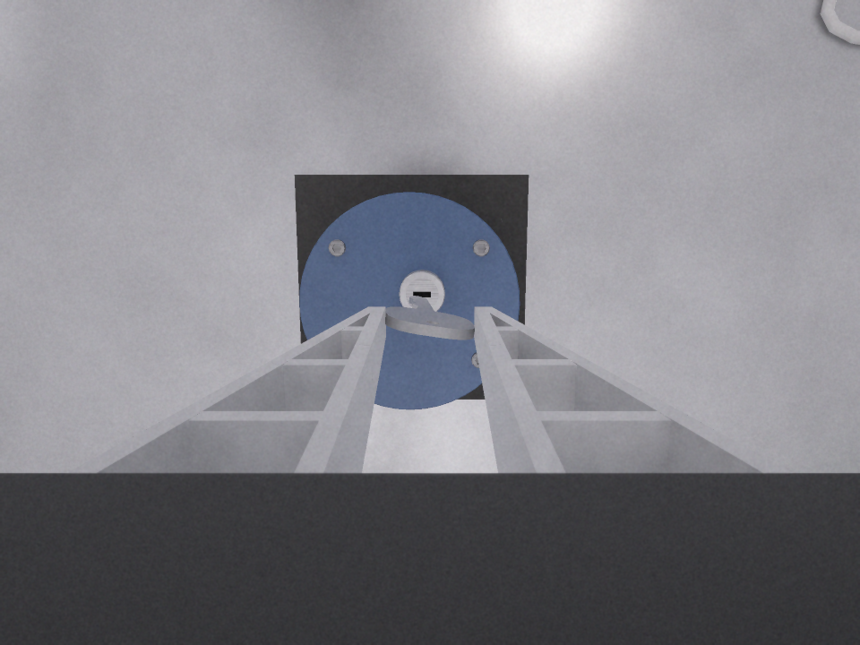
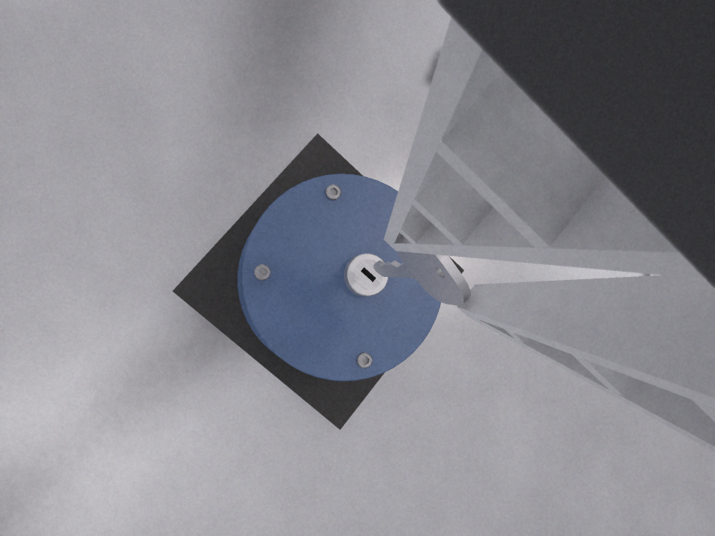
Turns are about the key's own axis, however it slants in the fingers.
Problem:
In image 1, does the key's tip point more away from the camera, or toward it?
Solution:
away
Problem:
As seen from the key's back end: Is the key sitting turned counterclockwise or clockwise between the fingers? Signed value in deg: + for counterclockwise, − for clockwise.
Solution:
-9.5
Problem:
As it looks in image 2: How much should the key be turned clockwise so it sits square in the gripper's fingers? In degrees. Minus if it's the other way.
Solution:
-9.5
